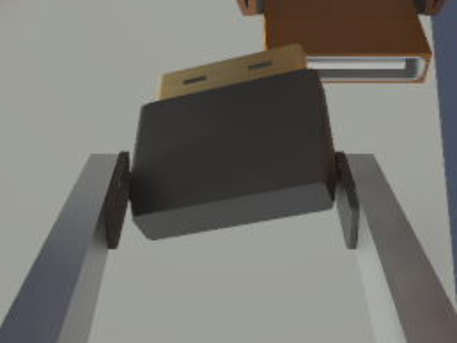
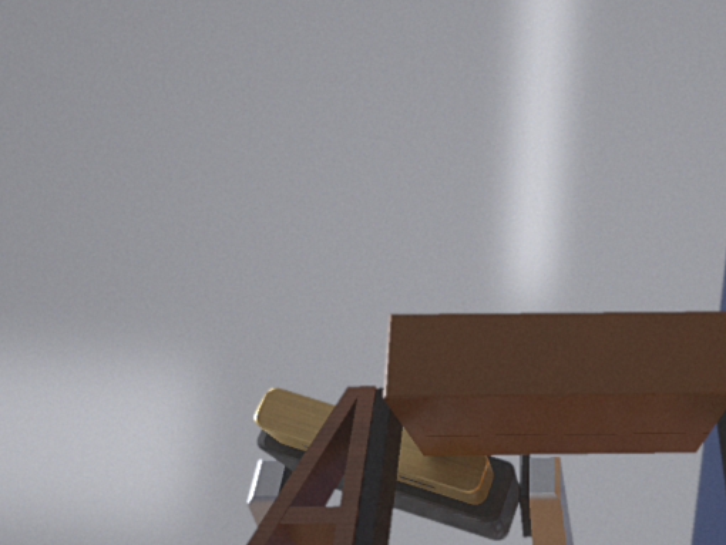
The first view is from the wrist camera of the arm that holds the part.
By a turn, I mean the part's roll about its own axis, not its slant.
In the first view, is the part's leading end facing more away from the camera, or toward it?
Away
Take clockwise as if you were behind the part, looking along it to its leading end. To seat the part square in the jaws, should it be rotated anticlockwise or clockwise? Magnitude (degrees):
Clockwise, 18°
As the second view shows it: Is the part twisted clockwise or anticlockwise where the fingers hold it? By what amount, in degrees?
Clockwise, 18°
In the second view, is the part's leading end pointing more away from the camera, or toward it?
Toward
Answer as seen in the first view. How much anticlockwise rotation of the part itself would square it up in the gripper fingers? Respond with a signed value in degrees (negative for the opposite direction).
-18
